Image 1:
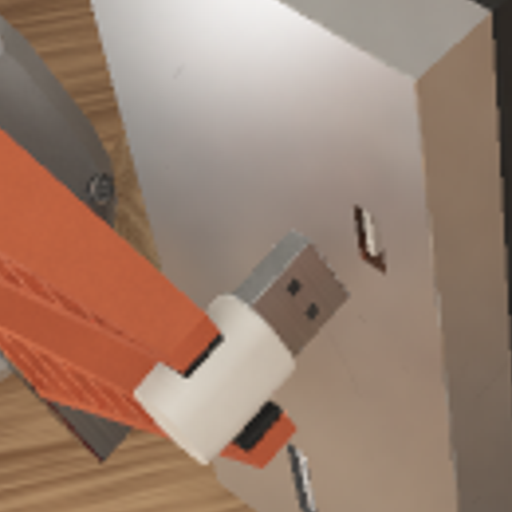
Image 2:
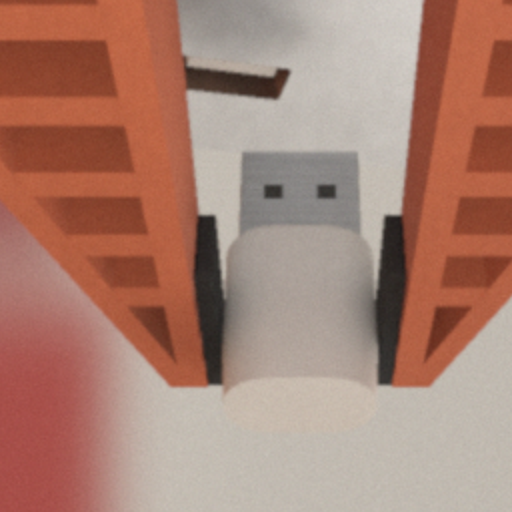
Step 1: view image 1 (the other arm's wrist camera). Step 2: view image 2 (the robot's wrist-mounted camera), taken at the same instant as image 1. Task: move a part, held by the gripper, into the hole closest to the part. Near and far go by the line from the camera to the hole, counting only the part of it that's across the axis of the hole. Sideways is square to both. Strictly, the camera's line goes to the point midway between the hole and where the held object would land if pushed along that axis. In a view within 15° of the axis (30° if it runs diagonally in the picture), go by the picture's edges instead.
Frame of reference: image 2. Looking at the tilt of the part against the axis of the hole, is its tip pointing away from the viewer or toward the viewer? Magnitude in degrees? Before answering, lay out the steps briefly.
If it were straight, the part would be seen about 52° from end-on
It's seen about 47° from end-on
Its rear end leans 52 - 47 = 5° toward the viewer, so its tip points away from the viewer
Final answer: 5° away
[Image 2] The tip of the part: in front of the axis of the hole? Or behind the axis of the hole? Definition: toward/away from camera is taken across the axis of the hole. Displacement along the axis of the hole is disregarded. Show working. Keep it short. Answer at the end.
Image 2: tip at (300, 165), hole at (231, 78)
Image 1: tip at (321, 262), hole at (369, 240)
Let g be the gap along the axis, d the offset away from image 2's camera, and s the offset to the right in image 2
s ≈ 5.4 mm
In image 2 it looks 9.8 mm out along the axis: 0.73 g + 0.68 d - 0.02 s = 9.8
In image 1 it looks 6.7 mm out along the axis: 0.91 g - 0.34 d - 0.24 s = 6.7
Solving: g = 10.2 mm, d = 3.7 mm
Final answer: behind
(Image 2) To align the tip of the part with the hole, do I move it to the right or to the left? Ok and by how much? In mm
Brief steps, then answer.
Tip at (300, 165), hole at (231, 78)
Gap along the axis ≈ 10.1 mm
Pushed straight in, it lands at (284, 92)
Its miss has a component of 49.8 px to the right
Scale that way ≈ 9.31 px/mm
Offset = 49.8 / 9.31 = 5.3 mm
Final answer: 5.3 mm left
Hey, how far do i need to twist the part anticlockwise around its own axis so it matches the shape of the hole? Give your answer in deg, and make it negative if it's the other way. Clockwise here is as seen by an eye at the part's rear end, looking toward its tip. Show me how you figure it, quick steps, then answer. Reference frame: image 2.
Across its tip, its midline runs from (242, 165) to (357, 165)
Matched to the hole, that would run from (244, 151) to (353, 177)
So it's rolled about 19° anticlockwise
Final answer: -19
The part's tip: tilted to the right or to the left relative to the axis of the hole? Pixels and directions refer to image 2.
right
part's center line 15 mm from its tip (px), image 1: (245, 346)
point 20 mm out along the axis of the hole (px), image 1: (269, 335)
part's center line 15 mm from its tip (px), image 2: (300, 280)
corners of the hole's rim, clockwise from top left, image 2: (180, 54), (292, 69), (278, 100), (169, 87)
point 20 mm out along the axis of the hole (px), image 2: (259, 232)
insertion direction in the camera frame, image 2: [-0.16, -0.87, 0.46]
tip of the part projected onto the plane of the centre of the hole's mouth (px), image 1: (371, 214)
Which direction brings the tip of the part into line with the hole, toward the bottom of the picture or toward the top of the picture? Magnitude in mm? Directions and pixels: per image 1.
2.3 mm down
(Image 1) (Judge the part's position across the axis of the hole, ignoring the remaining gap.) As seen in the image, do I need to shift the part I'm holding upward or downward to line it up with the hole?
downward
